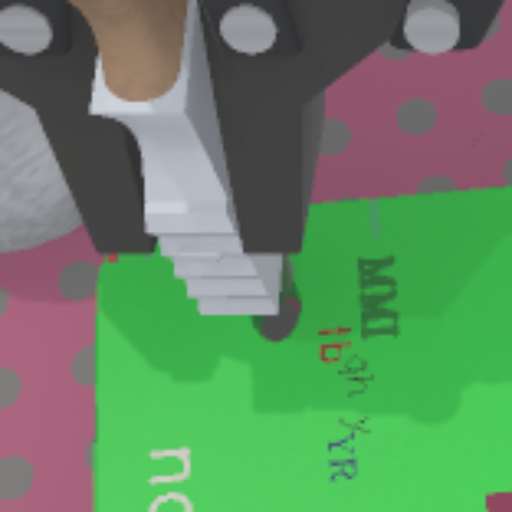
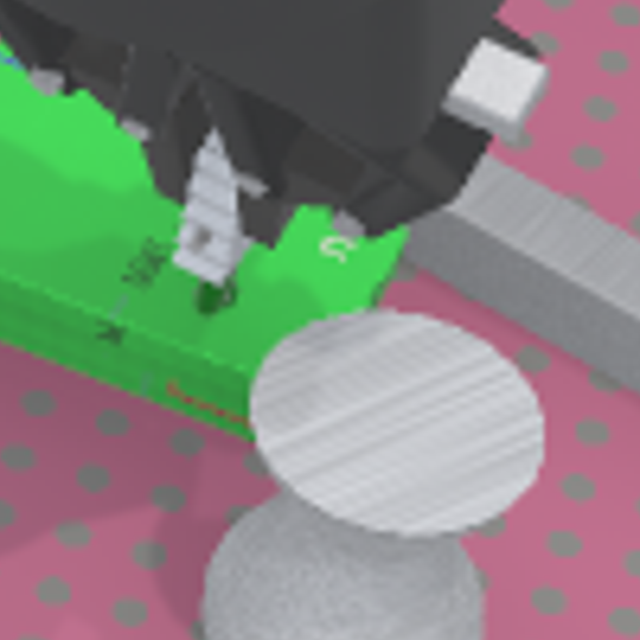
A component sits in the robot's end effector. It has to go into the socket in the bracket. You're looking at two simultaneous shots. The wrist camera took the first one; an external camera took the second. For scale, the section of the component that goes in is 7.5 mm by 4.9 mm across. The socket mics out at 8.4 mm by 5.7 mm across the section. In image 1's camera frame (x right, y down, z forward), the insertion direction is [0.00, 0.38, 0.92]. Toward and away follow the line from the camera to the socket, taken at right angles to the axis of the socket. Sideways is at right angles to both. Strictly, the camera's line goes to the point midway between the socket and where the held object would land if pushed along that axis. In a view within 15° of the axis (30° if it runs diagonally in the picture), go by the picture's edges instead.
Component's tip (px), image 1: (275, 282)
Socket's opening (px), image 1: (275, 306)
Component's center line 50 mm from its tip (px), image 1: (168, 67)
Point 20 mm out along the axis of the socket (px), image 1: (244, 242)
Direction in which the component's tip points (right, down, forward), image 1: [0.03, 0.41, 0.91]
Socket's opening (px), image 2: (219, 292)
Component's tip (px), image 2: (210, 302)
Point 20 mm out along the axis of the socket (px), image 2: (240, 198)
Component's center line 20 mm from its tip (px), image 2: (233, 213)
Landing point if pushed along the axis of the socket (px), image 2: (210, 304)
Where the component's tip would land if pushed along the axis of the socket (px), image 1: (275, 283)

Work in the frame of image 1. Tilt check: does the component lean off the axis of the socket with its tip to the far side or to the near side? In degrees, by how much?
Near side, 2°

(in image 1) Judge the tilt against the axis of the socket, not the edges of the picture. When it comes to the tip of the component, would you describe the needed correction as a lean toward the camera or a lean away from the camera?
Away

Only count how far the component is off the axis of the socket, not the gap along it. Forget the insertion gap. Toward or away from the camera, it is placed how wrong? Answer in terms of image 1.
Too far away from the camera

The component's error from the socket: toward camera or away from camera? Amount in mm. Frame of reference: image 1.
Away from camera, 2.7 mm.

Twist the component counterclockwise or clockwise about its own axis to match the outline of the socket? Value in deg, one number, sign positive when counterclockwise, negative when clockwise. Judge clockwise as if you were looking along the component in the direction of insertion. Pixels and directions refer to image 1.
+6

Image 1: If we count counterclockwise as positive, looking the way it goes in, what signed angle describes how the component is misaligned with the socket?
-6°

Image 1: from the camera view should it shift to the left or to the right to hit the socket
to the left

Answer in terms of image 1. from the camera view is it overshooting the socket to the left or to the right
to the right

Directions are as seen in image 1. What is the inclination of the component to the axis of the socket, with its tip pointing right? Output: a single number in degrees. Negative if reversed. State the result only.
+1

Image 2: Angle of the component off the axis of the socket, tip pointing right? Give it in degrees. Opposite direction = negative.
-1
